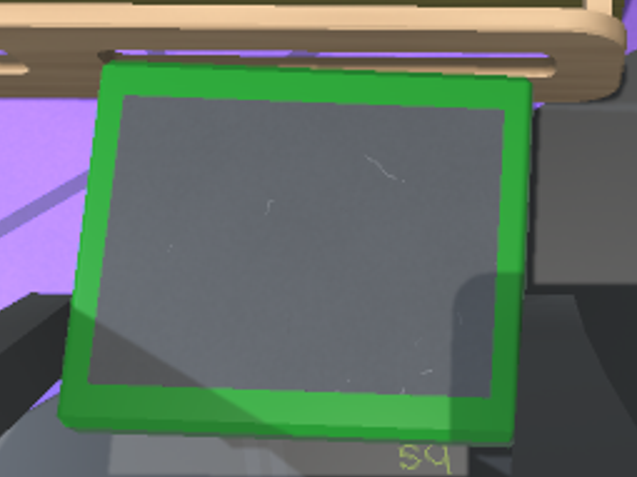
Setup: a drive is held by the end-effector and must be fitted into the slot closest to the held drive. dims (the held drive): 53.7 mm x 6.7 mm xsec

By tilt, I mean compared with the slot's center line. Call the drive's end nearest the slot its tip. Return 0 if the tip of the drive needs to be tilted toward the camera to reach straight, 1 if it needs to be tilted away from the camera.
0
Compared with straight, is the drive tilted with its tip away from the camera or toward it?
It's tilted with its tip away from the camera.
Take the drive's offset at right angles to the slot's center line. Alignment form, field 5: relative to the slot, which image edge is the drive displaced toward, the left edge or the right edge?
Left edge
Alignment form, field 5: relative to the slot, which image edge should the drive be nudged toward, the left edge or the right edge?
Right edge
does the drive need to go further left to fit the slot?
no
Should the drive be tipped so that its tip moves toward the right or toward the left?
Its tip should move toward the left.
